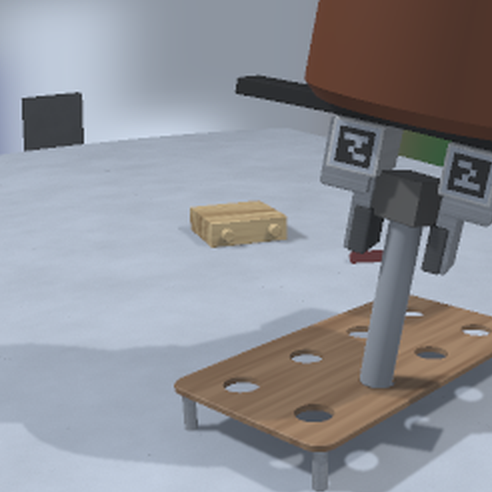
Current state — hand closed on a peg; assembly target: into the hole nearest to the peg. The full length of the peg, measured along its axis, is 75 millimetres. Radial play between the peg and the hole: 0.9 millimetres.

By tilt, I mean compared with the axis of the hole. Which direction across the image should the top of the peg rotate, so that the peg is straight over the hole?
Left

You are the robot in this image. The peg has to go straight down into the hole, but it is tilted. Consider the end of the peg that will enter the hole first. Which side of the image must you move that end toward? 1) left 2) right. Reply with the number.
2

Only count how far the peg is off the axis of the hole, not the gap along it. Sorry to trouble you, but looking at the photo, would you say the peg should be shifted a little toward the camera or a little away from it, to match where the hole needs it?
away

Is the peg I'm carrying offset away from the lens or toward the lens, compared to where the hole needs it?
It's offset toward the lens.

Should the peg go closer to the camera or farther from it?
Farther
